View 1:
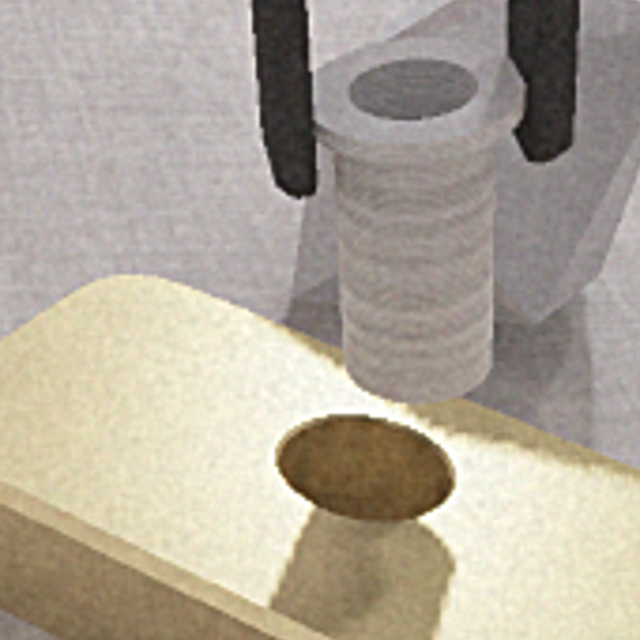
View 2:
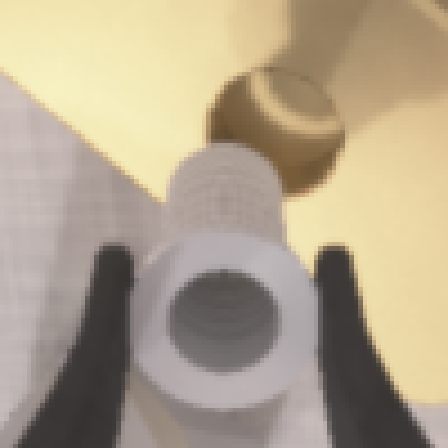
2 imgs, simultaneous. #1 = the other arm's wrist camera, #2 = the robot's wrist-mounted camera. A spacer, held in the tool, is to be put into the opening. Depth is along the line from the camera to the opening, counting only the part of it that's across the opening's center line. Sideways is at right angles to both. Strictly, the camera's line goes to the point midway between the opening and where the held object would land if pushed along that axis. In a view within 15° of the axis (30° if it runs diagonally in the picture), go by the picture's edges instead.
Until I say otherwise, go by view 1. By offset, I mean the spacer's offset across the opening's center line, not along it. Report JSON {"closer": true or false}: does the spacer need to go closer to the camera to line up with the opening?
{"closer": true}

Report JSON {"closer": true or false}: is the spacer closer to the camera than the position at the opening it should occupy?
{"closer": false}

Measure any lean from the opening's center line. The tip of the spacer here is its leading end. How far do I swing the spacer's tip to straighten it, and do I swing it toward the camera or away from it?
5°, toward the camera

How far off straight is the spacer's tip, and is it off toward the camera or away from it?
5°, away from the camera

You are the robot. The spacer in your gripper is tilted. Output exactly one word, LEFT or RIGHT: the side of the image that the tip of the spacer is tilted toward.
RIGHT

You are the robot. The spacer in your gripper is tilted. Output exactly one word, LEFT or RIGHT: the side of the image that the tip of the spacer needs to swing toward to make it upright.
LEFT
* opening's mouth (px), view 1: (365, 465)
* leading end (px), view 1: (417, 359)
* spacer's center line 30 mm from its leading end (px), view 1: (412, 93)
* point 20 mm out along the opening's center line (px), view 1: (397, 298)
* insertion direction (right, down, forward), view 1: [-0.07, 0.79, 0.61]
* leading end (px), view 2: (223, 198)
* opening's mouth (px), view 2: (273, 135)
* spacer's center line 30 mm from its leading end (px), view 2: (223, 319)
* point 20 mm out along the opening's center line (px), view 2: (247, 202)
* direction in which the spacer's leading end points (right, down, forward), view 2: [0.00, -0.22, 0.97]
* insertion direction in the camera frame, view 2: [0.19, -0.25, 0.95]
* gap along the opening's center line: 9.9 mm
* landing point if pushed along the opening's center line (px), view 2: (238, 166)
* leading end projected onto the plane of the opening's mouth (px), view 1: (401, 439)
